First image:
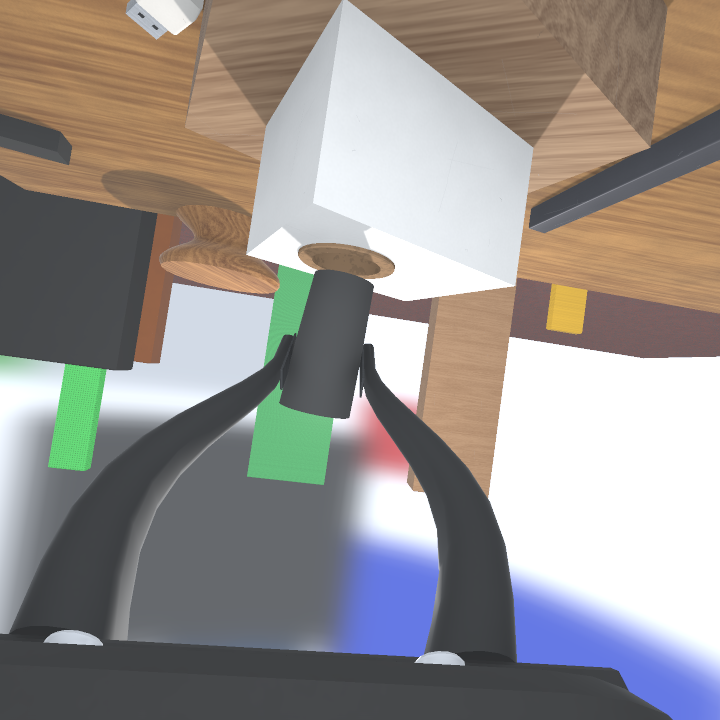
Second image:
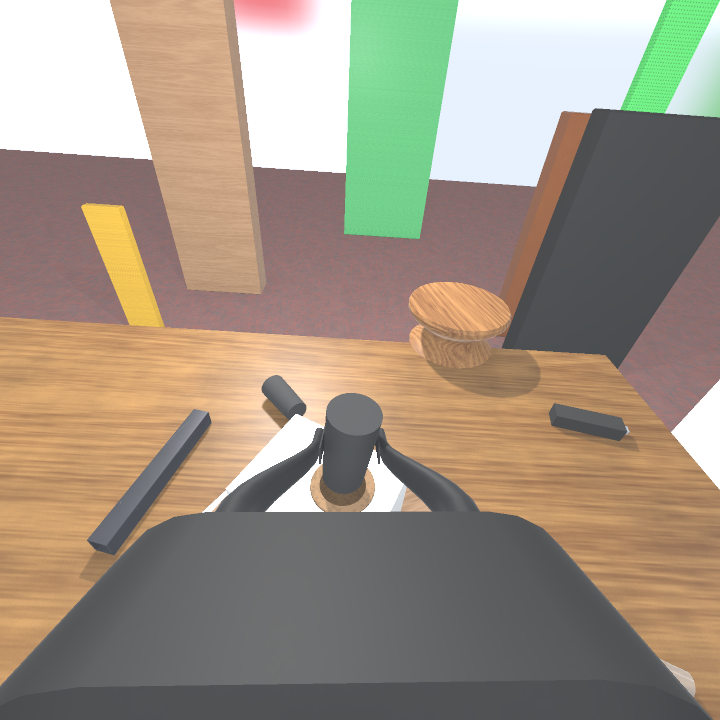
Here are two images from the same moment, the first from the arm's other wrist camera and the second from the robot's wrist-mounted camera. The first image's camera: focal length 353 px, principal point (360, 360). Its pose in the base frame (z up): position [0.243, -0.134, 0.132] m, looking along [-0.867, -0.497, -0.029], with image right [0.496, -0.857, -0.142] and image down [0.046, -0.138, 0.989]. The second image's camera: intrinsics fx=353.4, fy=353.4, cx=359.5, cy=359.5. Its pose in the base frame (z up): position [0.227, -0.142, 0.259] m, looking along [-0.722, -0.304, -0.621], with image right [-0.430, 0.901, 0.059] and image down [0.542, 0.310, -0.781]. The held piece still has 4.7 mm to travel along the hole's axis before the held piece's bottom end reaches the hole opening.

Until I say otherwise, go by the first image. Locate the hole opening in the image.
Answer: (346, 265)
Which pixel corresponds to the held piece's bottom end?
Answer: (344, 280)
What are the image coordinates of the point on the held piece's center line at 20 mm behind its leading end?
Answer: (331, 336)
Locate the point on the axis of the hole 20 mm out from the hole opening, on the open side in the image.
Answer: (337, 323)
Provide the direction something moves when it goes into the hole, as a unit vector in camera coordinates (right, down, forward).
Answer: [0.14, -0.99, 0.03]
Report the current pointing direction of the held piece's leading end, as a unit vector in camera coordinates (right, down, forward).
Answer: [0.22, -0.97, 0.03]
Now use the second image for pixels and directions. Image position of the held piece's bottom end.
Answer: (343, 474)
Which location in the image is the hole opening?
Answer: (342, 484)
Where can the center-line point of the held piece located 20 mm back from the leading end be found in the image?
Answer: (347, 450)
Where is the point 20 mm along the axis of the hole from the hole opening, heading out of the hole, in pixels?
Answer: (344, 460)
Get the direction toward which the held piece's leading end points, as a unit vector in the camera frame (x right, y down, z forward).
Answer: [-0.14, 0.78, 0.61]
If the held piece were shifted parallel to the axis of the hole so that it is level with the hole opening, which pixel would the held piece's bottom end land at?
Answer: (342, 480)
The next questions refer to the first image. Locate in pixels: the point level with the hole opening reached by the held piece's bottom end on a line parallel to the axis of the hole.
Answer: (346, 267)
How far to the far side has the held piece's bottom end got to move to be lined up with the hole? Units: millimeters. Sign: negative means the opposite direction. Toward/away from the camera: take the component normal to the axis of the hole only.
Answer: -2.3
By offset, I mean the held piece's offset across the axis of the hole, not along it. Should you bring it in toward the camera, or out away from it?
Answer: In toward the camera
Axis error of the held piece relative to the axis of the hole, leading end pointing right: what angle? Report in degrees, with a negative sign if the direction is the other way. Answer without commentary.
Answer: +5
